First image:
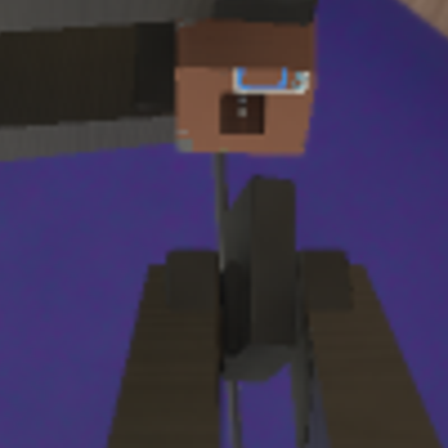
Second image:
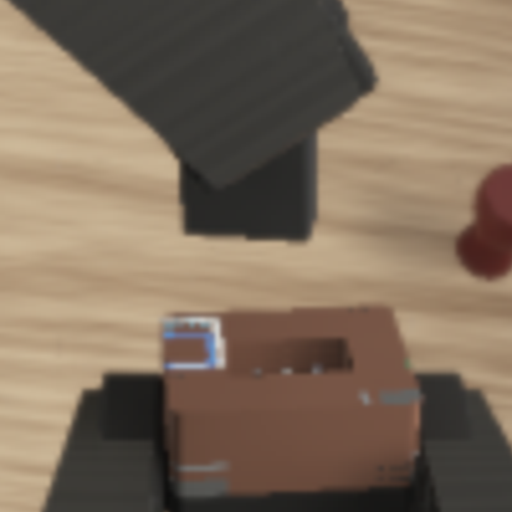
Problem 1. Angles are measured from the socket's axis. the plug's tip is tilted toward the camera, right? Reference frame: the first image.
no
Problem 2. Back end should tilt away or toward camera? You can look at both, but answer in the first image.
away
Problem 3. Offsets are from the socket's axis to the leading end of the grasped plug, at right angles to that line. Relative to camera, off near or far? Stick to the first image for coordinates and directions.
Near
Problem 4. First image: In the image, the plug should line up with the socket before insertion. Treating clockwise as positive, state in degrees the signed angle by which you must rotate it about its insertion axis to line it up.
-16°
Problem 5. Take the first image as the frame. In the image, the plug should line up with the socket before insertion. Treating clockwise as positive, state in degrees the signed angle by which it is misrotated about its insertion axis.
+16°
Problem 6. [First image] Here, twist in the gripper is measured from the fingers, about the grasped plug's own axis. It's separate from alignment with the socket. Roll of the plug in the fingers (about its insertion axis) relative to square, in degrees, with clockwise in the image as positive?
15°
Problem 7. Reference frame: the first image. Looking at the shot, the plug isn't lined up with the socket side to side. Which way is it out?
Right
